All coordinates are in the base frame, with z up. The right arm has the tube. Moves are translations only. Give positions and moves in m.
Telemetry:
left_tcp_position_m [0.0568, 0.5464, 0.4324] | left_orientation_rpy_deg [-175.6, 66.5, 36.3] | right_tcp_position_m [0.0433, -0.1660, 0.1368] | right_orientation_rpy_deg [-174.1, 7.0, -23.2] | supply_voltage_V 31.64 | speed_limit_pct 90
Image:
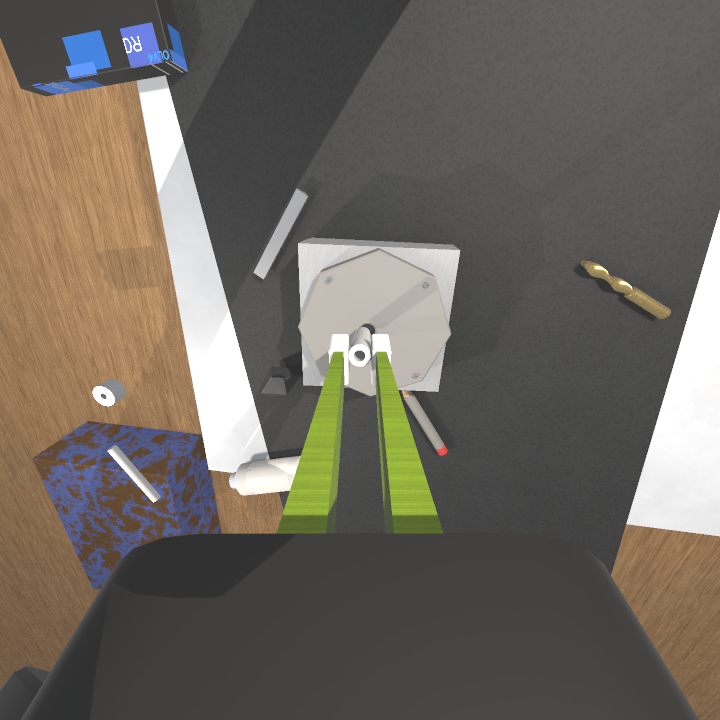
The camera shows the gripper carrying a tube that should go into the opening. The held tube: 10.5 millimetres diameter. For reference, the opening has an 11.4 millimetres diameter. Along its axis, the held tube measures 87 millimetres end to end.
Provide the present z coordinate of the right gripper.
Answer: 0.1368
